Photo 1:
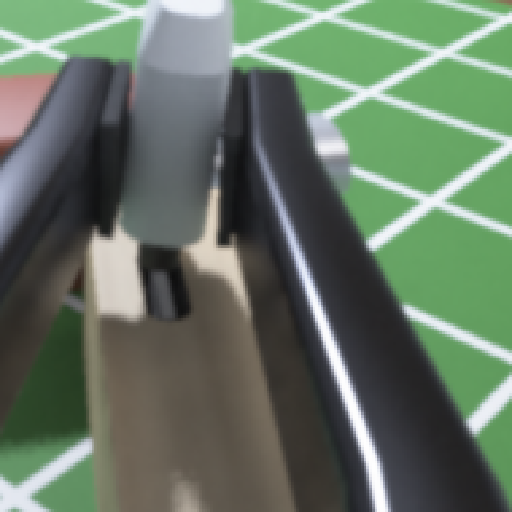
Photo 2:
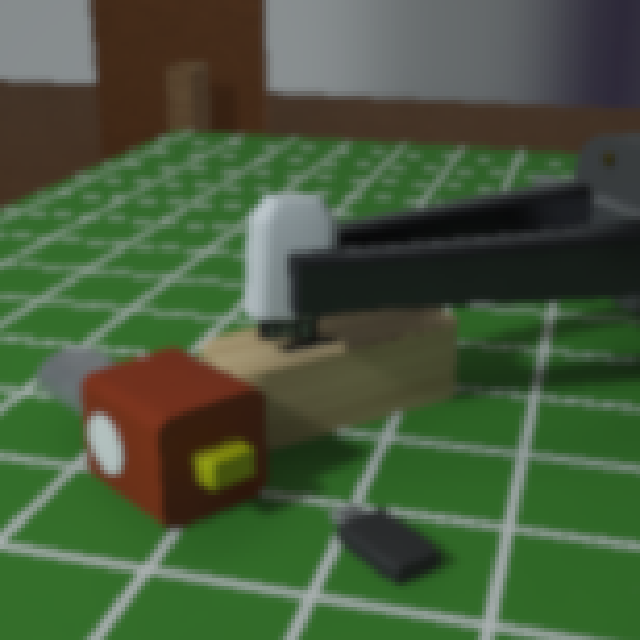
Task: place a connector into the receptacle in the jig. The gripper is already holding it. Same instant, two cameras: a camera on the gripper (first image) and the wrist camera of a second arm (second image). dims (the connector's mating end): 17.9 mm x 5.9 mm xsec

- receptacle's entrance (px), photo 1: (163, 282)
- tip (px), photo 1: (160, 234)
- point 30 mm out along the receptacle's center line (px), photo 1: (174, 85)
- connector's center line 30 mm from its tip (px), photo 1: (185, 50)
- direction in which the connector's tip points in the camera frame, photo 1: [-0.11, 0.88, 0.46]
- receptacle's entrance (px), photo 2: (308, 344)
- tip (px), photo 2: (287, 336)
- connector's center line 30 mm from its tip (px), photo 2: (293, 230)
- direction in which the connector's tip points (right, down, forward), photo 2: [-0.07, 0.96, 0.28]
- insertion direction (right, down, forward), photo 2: [-0.01, 0.93, 0.38]
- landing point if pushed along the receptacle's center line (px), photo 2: (287, 348)
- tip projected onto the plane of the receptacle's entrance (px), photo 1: (159, 257)
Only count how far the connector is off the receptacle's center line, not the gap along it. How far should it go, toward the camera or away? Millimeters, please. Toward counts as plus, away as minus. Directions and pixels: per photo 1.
+6.7 mm
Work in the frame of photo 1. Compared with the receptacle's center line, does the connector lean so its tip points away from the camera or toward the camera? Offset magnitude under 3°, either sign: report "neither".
away
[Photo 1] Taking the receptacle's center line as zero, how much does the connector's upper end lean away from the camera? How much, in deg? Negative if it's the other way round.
-5.7
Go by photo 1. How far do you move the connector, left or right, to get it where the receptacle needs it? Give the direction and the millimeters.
0.7 mm right
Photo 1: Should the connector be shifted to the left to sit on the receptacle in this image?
No
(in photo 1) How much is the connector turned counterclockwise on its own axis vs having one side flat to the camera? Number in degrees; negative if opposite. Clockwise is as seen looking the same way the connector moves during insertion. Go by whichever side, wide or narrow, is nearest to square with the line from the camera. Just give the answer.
+0.4
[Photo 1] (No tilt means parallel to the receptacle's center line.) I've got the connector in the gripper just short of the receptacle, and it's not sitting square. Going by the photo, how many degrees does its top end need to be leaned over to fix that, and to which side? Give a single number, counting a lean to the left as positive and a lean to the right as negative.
3.7°
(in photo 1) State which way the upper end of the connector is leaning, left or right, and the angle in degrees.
Right, 3.7 degrees
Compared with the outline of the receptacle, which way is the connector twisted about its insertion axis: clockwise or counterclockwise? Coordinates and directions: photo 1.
It's twisted clockwise.
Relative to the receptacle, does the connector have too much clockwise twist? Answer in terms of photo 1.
Yes.
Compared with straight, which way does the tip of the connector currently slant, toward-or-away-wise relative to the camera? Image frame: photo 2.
Toward the camera
